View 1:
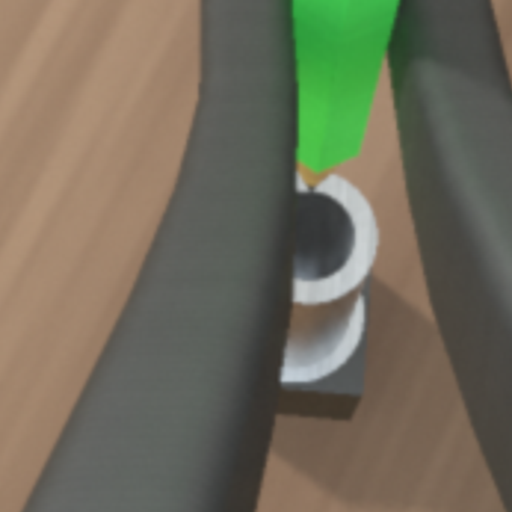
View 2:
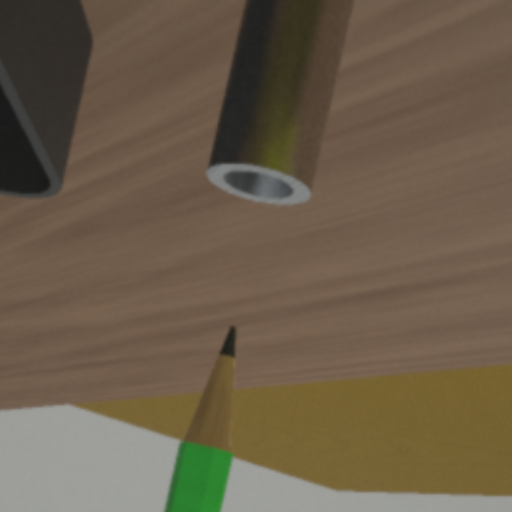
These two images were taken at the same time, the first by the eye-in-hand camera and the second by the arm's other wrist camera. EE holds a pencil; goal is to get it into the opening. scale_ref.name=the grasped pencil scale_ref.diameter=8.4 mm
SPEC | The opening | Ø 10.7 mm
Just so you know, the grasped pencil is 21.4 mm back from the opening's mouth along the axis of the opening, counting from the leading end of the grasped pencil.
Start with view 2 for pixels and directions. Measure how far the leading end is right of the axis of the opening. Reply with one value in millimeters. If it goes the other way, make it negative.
1.0
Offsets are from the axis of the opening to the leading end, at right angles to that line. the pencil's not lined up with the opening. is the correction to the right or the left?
to the left
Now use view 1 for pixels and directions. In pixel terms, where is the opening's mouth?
[309, 235]
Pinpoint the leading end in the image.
[310, 186]
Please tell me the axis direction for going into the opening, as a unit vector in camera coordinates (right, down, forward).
[-0.05, 0.37, 0.93]
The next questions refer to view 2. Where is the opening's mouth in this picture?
[258, 184]
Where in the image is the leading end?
[233, 326]
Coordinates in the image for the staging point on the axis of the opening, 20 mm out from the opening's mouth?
[228, 316]
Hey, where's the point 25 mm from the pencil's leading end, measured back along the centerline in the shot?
[196, 492]
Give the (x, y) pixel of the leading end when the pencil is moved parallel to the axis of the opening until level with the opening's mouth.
[265, 185]
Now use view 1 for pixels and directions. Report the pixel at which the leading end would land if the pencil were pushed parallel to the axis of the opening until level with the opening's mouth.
[301, 239]
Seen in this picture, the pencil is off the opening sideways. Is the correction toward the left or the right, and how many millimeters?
Toward the right, 0.9 mm
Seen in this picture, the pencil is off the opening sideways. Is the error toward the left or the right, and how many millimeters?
Toward the left, 0.9 mm
